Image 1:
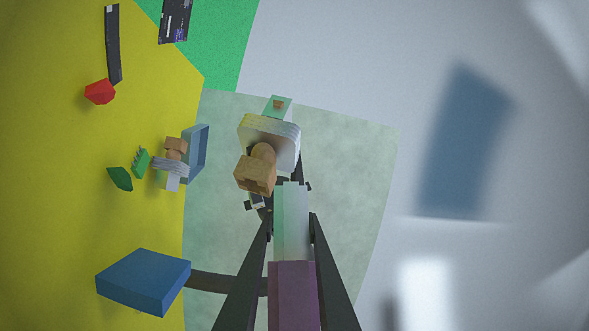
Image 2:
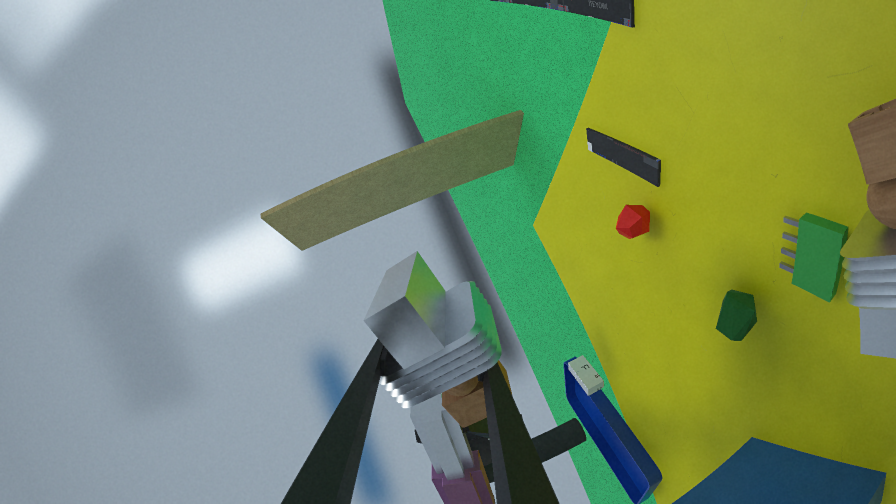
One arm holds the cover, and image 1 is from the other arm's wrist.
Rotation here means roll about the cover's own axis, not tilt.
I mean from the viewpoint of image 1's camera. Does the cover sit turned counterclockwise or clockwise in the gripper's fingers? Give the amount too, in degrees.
0°
